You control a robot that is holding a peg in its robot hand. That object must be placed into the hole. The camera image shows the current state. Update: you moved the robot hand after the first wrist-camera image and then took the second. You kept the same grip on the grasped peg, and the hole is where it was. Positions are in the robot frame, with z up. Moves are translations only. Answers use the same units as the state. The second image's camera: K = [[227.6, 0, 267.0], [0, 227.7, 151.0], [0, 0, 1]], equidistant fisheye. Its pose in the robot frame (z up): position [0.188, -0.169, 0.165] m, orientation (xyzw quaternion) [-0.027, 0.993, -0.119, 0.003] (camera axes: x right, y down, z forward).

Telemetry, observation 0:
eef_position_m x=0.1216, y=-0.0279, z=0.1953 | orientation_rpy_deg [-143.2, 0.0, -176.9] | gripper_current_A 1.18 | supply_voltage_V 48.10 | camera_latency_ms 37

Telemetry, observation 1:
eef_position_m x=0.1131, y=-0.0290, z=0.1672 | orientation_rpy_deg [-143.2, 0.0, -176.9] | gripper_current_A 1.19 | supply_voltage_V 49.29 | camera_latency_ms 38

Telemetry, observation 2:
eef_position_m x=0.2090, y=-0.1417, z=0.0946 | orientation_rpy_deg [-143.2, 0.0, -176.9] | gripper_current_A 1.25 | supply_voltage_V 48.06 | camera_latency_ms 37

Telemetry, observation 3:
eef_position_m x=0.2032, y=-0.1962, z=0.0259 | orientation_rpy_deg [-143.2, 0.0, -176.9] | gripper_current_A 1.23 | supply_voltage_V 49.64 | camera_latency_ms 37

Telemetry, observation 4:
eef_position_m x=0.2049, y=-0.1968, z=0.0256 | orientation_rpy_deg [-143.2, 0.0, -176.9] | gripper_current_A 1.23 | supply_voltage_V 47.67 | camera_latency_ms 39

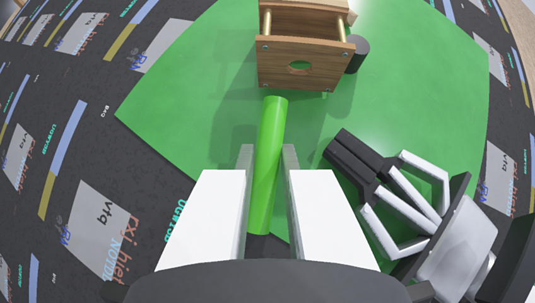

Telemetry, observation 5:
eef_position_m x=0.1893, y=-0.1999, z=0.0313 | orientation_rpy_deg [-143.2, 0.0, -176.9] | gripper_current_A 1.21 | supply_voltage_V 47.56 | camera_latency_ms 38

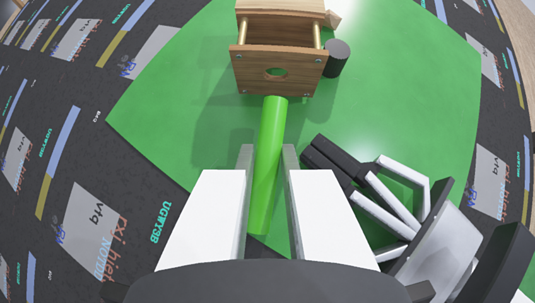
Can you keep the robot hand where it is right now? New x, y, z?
x=0.1893, y=-0.1999, z=0.0313
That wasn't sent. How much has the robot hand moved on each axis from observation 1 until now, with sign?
x=0.0762, y=-0.1709, z=-0.1359
